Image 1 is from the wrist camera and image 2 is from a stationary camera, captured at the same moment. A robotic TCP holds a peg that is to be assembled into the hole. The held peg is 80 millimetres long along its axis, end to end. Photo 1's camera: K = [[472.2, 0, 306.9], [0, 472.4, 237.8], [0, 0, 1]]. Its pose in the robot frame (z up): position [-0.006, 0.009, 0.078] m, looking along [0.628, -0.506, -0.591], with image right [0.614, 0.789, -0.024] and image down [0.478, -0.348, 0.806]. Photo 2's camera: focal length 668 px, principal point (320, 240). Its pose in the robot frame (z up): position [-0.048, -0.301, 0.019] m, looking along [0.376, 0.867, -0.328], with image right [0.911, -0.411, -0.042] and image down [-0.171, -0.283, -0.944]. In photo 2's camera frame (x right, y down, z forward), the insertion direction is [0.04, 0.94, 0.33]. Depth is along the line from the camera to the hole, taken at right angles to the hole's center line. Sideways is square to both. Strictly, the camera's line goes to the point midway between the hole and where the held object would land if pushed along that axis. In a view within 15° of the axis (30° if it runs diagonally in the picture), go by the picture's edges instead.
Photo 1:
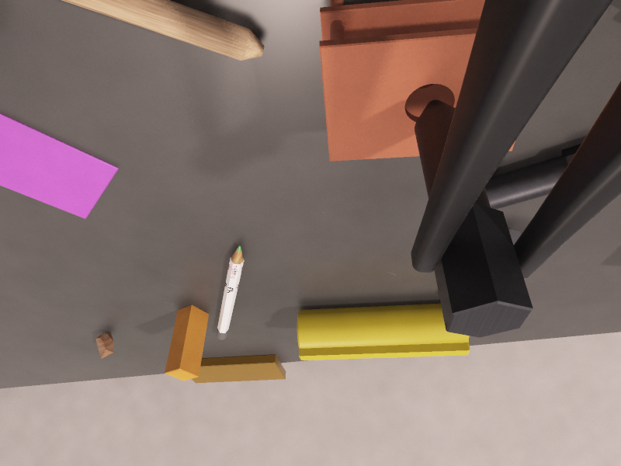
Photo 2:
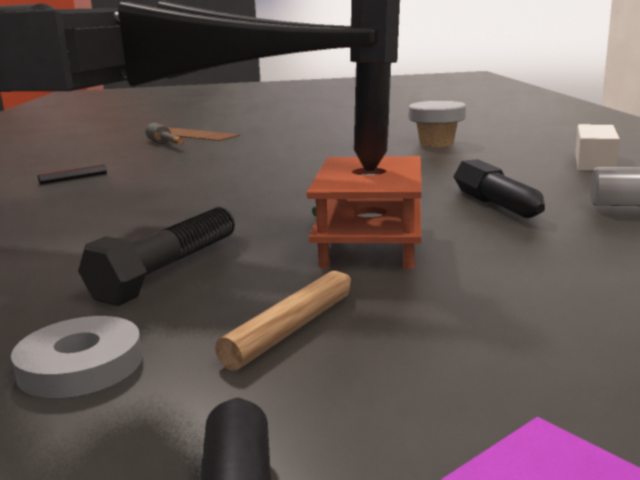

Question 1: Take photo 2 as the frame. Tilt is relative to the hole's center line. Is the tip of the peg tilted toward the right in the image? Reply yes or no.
no
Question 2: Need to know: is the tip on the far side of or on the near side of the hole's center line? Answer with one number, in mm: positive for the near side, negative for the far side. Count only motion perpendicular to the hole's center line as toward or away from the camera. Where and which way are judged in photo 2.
-1.5
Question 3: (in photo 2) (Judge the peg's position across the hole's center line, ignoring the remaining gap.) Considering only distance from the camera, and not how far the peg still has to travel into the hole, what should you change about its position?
Move it closer to the camera
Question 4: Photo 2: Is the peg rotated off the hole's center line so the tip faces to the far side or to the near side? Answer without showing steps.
Near side
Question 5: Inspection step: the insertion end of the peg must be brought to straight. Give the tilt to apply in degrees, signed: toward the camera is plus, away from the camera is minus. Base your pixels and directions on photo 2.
-2°
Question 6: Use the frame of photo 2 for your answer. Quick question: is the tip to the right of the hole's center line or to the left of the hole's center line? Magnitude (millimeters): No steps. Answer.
0.4 mm right
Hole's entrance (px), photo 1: (429, 104)
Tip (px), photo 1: (434, 105)
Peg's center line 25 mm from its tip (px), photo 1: (447, 159)
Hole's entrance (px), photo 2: (369, 171)
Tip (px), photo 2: (369, 170)
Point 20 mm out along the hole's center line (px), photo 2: (368, 129)
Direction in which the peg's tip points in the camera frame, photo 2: [-0.01, 0.95, 0.30]
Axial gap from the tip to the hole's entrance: 0.3 mm
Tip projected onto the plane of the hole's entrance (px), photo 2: (369, 170)
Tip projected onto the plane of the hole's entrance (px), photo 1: (434, 104)
